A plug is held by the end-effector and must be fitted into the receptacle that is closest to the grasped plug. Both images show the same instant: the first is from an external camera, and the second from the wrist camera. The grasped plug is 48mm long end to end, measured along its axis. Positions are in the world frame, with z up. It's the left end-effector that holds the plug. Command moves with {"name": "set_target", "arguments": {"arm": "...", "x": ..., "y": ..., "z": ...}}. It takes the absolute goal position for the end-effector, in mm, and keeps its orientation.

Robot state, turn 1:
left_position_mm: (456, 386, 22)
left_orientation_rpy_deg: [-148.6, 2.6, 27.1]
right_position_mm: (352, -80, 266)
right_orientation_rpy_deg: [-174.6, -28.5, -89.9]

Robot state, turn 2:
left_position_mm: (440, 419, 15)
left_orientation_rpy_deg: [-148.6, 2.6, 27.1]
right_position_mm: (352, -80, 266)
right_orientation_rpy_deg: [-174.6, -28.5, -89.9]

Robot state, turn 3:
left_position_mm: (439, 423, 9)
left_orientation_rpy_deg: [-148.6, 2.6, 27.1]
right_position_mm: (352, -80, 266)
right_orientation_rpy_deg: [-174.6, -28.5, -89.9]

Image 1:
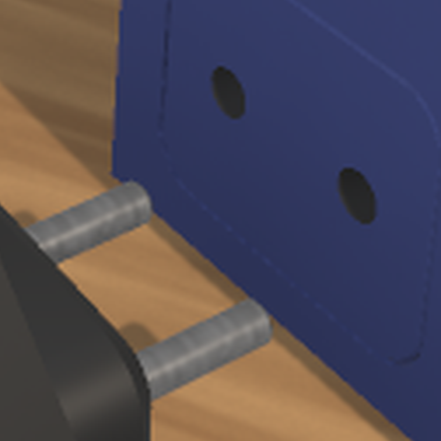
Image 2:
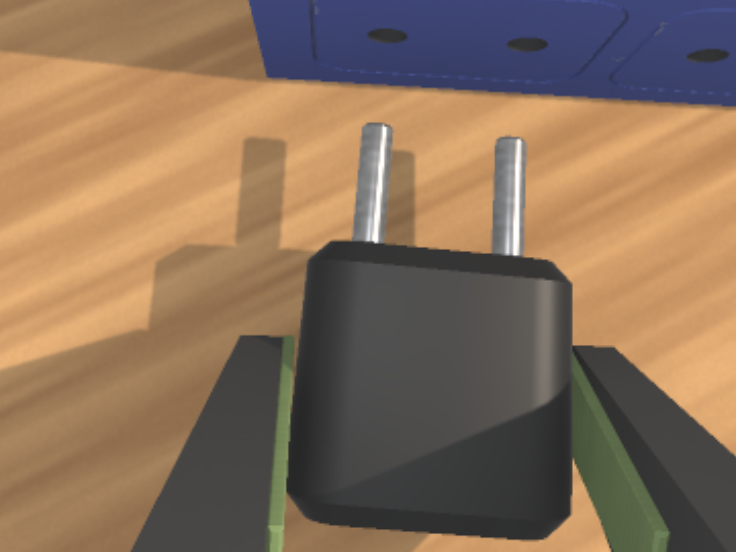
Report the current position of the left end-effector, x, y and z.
(439, 423, 9)
